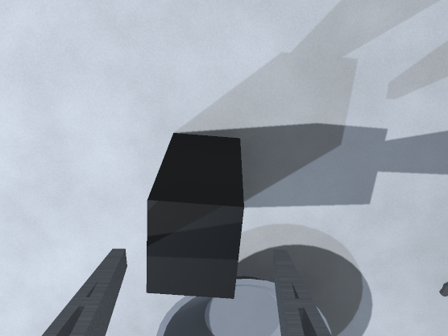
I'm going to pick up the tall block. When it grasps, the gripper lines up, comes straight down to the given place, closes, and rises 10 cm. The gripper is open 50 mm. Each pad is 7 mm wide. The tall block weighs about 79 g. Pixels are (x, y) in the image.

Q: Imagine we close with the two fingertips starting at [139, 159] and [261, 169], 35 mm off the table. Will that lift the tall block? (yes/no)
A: yes
